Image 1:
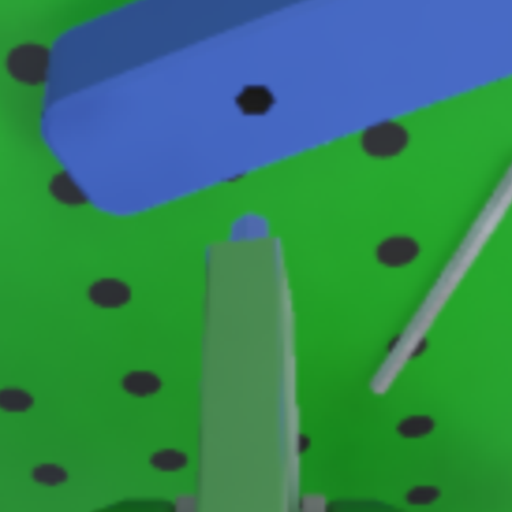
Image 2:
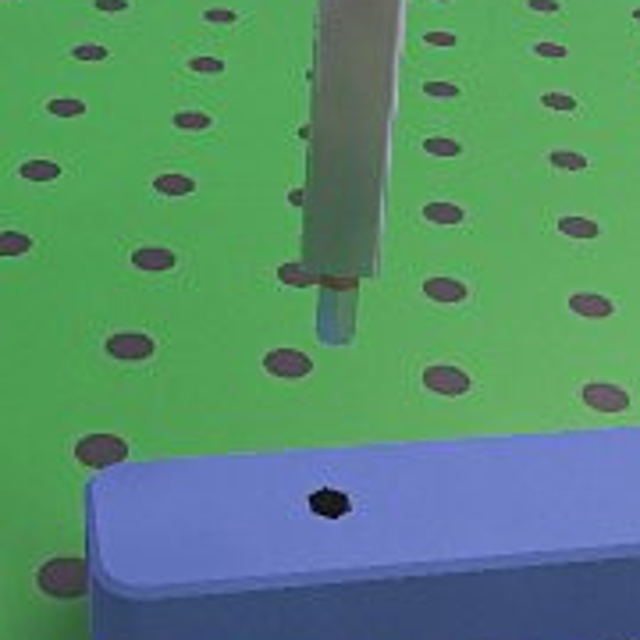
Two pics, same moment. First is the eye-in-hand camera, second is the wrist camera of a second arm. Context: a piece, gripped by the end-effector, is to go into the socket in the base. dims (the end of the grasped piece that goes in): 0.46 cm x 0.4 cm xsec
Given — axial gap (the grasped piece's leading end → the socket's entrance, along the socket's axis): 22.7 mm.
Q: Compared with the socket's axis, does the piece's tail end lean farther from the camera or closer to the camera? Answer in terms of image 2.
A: Farther
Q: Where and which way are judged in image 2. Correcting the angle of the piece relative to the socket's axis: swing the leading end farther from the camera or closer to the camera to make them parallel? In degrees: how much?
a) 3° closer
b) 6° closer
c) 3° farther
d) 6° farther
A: d
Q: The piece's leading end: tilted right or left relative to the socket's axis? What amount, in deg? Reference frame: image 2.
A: Right, 2°
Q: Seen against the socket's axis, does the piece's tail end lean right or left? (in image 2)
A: Left
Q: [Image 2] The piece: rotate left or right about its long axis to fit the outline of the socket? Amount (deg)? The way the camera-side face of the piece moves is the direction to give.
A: Hard to tell from this view: probably between 5° right and 35° right. I'd look again from closer, or from another side.
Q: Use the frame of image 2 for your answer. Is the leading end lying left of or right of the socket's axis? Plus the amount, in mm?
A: Left, 1.7 mm
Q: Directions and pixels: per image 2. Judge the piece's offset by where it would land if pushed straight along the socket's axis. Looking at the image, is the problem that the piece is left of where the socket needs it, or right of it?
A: It's left of it.
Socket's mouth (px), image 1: (255, 100)
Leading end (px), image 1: (250, 224)
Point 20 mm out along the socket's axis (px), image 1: (264, 207)
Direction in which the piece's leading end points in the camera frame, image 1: [0.00, -0.61, 0.79]
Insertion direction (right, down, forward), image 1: [-0.05, -0.69, 0.72]
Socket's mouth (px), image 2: (329, 503)
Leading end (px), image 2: (334, 338)
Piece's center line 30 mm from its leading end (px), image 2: (359, 46)
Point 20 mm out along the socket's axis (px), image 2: (348, 362)
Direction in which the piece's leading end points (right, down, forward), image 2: [-0.05, 0.81, 0.58]
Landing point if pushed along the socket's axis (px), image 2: (315, 500)
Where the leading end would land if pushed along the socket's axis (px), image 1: (241, 101)
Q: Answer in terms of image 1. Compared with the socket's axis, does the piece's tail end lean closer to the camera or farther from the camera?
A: Closer
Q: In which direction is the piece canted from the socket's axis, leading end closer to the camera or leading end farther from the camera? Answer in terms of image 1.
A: Farther
